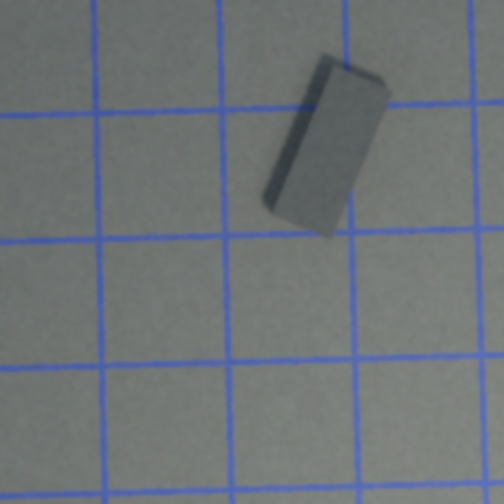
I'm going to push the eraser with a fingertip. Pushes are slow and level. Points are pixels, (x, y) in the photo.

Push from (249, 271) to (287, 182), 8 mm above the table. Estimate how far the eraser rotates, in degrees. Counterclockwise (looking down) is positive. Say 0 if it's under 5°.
-10
